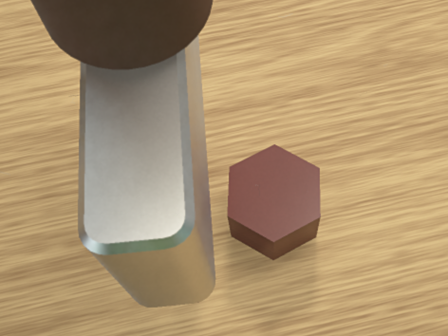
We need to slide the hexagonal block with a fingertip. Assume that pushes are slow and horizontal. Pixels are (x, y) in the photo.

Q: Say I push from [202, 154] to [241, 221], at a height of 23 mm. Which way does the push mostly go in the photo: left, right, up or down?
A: down

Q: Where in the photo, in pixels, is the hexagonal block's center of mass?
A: [274, 203]

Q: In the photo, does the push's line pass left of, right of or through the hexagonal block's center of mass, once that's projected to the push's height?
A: Left of it

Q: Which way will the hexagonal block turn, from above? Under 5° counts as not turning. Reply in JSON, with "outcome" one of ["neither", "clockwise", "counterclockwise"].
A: {"outcome": "counterclockwise"}
